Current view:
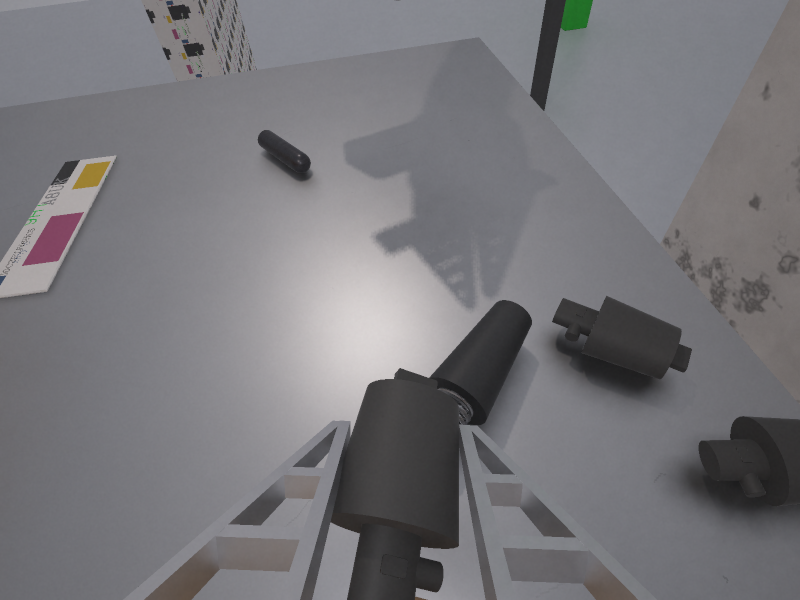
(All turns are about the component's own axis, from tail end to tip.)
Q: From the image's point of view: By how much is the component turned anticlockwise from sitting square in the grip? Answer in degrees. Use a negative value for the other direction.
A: -22
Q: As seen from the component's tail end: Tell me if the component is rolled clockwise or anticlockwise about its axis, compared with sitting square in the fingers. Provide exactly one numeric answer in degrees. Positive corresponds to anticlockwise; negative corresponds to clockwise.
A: -22
